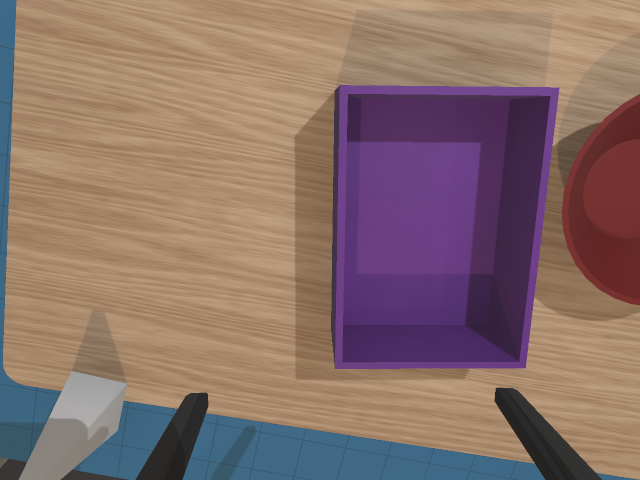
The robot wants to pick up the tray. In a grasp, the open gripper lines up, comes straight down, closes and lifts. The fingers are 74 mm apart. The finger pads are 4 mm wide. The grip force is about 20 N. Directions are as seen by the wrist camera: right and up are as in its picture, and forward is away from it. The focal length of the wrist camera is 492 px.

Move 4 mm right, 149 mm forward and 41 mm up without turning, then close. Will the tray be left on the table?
No
